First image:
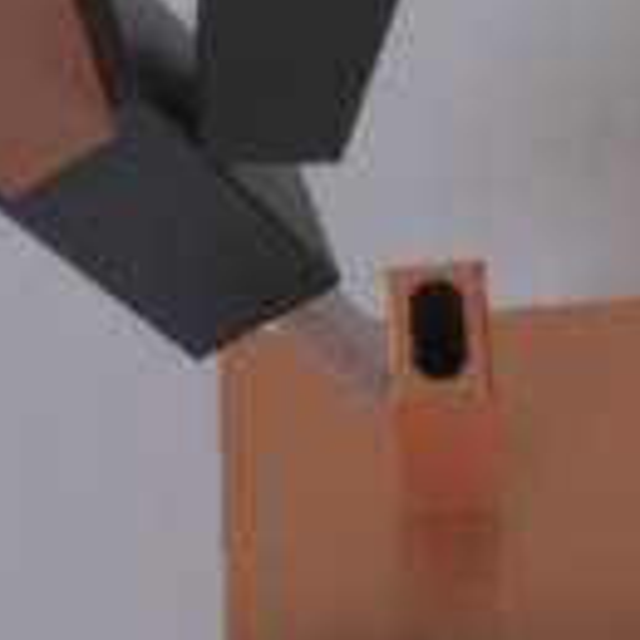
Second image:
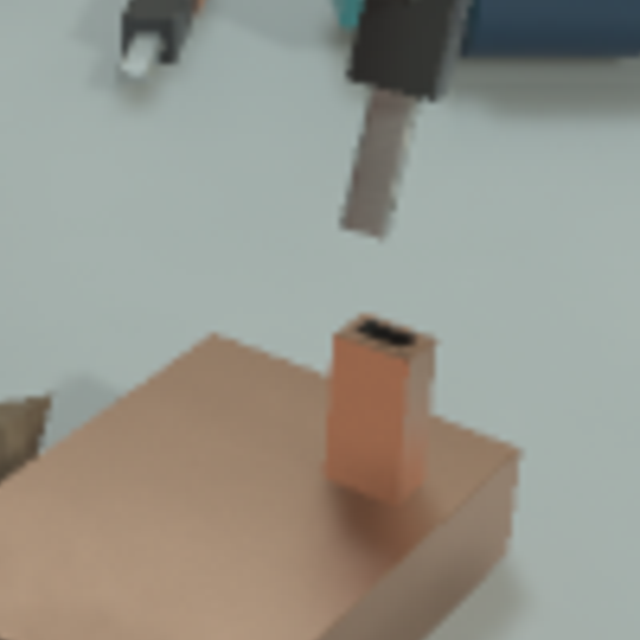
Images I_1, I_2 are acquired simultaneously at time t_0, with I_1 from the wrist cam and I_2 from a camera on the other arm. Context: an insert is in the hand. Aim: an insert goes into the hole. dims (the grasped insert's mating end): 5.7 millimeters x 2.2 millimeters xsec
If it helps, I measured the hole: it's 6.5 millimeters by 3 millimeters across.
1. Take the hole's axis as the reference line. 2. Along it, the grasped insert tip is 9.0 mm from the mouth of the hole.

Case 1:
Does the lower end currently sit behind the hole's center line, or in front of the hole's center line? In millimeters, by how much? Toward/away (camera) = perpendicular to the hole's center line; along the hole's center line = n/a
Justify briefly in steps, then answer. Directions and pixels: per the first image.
The first image: lower end at [368, 359], hole at [438, 329]
The second image: lower end at [364, 232], hole at [385, 334]
Let g be the gap along the axis, d the offset away from the first image's camera, and s the offset to the right in the first image
s ≈ -4.2 mm
In the first image it looks -1.3 mm out along the axis: 0.43 g + 0.9 d + 0.04 s = -1.3
In the second image it looks 10.8 mm out along the axis: 0.86 g - 0.22 d - 0.46 s = 10.8
Solving: g = 8.9 mm, d = -5.5 mm
Final answer: in front, 5.5 mm

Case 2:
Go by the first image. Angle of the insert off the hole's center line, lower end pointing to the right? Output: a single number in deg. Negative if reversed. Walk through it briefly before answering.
Lower end at [368, 359]
30 mm back along its center line: [99, 117]
If it were straight, that would be at [319, 67]
The difference has a component of 227.9 px to the left
At about 23.08 px/mm, that's 227.9 / 23.08 = 9.9 mm
Its top leans asin(9.9 / 30) = 19° that way, so its lower end points to the right
Final answer: +19

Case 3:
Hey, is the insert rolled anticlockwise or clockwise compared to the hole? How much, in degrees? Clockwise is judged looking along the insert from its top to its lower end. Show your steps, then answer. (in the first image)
Across its lower end, its midline runs from [352, 368] to [385, 351]
Matched to the hole, that would run from [351, 364] to [386, 355]
So it's rolled about 16° anticlockwise
Final answer: anticlockwise, 16°

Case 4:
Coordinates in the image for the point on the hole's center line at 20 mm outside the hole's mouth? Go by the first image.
[423, 165]

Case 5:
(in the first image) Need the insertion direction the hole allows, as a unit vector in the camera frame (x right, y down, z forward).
[0.20, 0.35, 0.91]

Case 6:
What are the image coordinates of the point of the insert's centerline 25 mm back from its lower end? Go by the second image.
[414, 9]

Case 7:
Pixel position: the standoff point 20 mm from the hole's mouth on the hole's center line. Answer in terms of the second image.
[398, 168]

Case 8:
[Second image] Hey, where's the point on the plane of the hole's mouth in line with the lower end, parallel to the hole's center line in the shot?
[359, 303]

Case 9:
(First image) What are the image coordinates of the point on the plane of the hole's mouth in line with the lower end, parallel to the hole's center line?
[379, 421]

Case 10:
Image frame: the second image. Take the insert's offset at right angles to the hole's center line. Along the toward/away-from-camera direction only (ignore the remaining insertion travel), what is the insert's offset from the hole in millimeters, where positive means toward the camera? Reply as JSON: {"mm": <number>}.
{"mm": -6.2}
